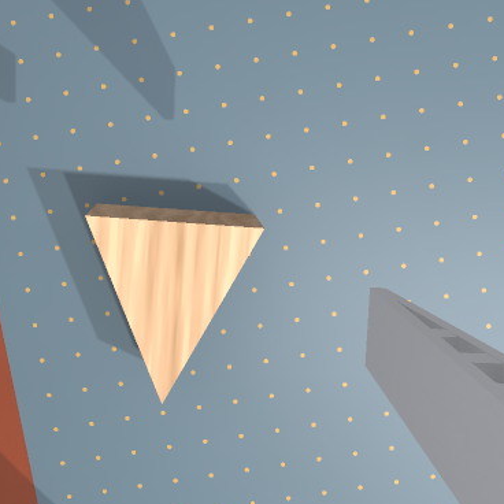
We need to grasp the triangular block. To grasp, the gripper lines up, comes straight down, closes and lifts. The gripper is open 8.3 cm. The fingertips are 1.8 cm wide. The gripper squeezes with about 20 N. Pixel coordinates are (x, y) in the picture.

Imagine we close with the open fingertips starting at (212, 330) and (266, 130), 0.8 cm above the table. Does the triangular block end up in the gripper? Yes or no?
No
